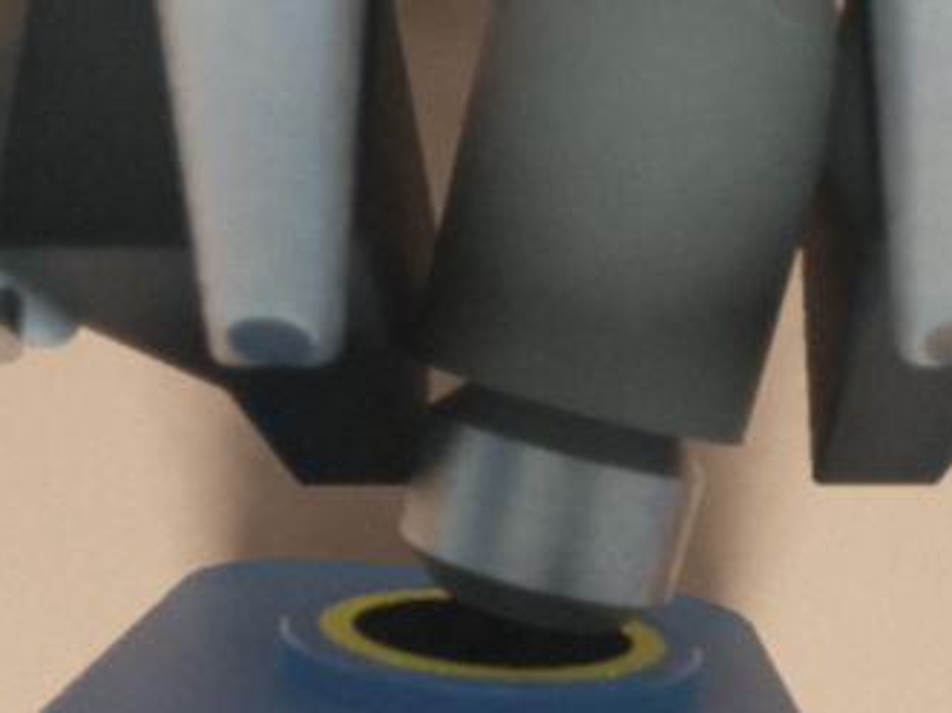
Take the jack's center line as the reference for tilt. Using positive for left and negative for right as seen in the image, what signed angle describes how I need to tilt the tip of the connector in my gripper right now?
-9°
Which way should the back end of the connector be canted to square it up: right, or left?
It should be canted left.
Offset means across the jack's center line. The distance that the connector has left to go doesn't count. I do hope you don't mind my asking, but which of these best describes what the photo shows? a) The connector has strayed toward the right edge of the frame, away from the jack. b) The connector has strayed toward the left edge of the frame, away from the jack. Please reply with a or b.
a
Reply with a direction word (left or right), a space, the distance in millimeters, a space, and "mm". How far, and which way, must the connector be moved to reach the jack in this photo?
left 2.0 mm
